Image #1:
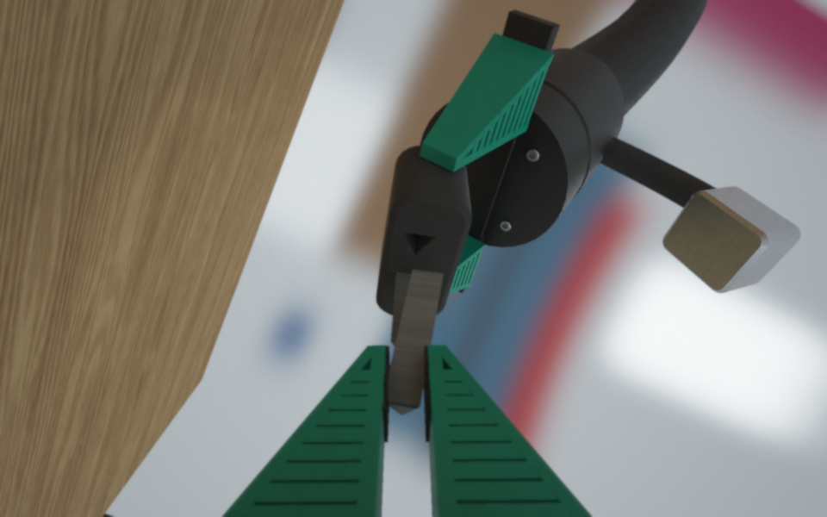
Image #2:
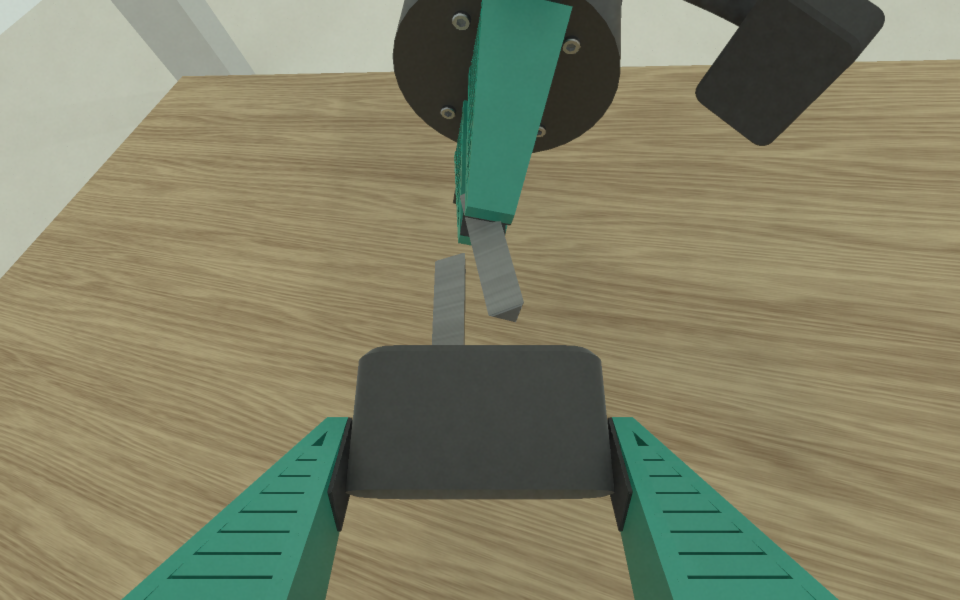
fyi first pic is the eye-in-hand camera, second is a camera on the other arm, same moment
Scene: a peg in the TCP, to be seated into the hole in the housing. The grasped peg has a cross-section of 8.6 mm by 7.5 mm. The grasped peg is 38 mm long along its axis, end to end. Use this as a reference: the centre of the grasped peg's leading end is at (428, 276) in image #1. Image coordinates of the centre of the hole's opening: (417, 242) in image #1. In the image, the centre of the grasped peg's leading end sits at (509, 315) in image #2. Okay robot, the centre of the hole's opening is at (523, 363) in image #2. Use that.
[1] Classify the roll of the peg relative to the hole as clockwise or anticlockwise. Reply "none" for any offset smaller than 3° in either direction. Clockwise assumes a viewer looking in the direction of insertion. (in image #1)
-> Anticlockwise
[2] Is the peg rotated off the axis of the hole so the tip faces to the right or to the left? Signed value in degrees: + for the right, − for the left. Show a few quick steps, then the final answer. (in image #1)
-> Tip at (428, 276)
30 mm back along its center line: (407, 375)
If it were straight, that would be at (427, 366)
The difference has a component of 19.6 px to the left
At about 4.26 px/mm, that's 19.6 / 4.26 = 4.6 mm
Its rear end leans asin(4.6 / 30) = 9° that way, so its tip points to the right
Answer: 9
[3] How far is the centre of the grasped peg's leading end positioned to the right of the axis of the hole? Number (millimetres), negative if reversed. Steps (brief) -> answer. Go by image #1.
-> Tip at (428, 276), hole at (417, 242)
Gap along the axis ≈ 10.4 mm
Pushed straight in, it lands at (428, 251)
Its miss has a component of 10.9 px to the right
Scale that way ≈ 3.4 px/mm
Offset = 10.9 / 3.4 = 3.2 mm
Answer: 3.2
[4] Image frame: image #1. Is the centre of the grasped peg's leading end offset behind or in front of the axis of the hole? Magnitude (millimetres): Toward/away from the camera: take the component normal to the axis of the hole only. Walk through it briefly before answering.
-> Image #1: tip at (428, 276), hole at (417, 242)
Image #2: tip at (509, 315), hole at (523, 363)
Let g be the gap along the axis, d the offset away from image #1's camera, and s the offset to the right in image #1
s ≈ 3.2 mm
In image #1 it looks 9.4 mm out along the axis: 0.64 g + 0.77 d - 0.01 s = 9.4
In image #2 it looks 11.1 mm out along the axis: 0.95 g + 0.08 d + 0.3 s = 11.1
Solving: g = 10.4 mm, d = 3.6 mm
Answer: 3.6 mm behind
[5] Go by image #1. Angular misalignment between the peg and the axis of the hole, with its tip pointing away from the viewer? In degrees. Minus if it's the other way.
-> -10
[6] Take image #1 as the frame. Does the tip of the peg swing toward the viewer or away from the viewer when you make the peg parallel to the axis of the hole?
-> Away
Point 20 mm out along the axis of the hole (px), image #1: (415, 291)
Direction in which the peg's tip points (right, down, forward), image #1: [0.18, -0.77, 0.61]
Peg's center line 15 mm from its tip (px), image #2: (496, 262)
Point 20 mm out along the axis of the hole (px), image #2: (520, 284)
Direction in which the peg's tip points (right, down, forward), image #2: [0.20, 0.83, -0.52]
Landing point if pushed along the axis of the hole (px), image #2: (511, 358)
